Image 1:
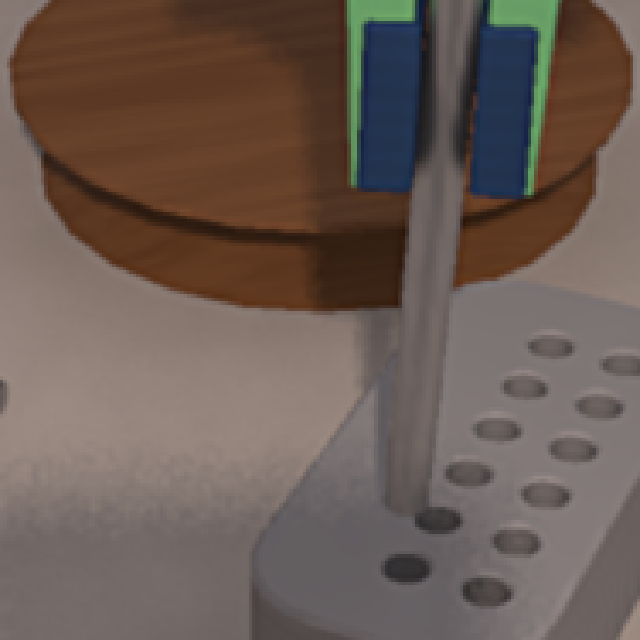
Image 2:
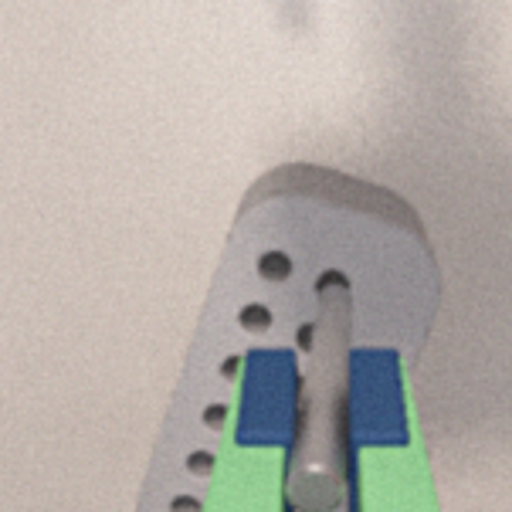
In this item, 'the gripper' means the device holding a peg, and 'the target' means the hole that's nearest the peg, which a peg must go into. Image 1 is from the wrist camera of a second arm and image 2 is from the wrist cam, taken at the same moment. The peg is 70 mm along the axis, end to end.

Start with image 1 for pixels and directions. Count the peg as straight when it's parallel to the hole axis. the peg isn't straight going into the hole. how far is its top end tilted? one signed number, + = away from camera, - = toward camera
-6°
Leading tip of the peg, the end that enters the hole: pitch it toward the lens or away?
Toward the lens
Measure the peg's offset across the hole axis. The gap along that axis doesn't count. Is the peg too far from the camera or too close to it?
Too close to the camera, by 1 mm.
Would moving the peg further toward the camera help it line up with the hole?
No
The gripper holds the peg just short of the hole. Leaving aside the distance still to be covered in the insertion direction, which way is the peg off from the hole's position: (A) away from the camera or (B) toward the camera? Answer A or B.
B
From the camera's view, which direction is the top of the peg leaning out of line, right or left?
Right
